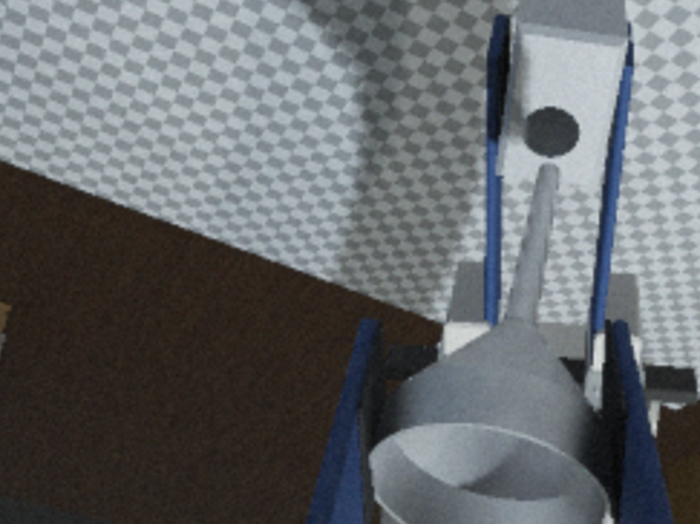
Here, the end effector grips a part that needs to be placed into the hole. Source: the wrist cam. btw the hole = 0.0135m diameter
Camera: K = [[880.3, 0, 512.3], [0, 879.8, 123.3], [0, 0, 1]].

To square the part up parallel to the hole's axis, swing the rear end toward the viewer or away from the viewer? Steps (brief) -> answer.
If it were straight, the part would be seen about 32° from end-on
It's seen about 41° from end-on
Its rear end leans 41 - 32 = 9° away from the viewer, so its tip points toward the viewer
=> toward

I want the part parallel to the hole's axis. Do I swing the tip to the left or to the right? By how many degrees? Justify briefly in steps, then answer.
Tip at (549, 171)
50 mm back along its center line: (514, 353)
If it were straight, that would be at (539, 323)
The difference has a component of 23.8 px to the left
At about 5.72 px/mm, that's 23.8 / 5.72 = 4.2 mm
Its rear end leans asin(4.2 / 50) = 5° that way, so its tip points to the right
=> left, 5 degrees

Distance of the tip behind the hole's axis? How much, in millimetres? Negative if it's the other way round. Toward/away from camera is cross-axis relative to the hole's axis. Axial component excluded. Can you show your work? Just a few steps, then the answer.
Tip at (549, 171), hole at (550, 132)
Gap along the axis ≈ 10.9 mm
Pushed straight in, it lands at (551, 146)
Its miss has a component of 13.7 px away from the viewer
Scale that way ≈ 3.75 px/mm
Offset = 13.7 / 3.75 = 3.7 mm
=> 3.7

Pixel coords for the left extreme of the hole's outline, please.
(521, 130)

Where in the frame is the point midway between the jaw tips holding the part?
(494, 375)

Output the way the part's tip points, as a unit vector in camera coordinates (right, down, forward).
[0.16, -0.61, 0.78]

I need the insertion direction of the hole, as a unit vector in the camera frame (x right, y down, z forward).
[0.07, -0.48, 0.87]
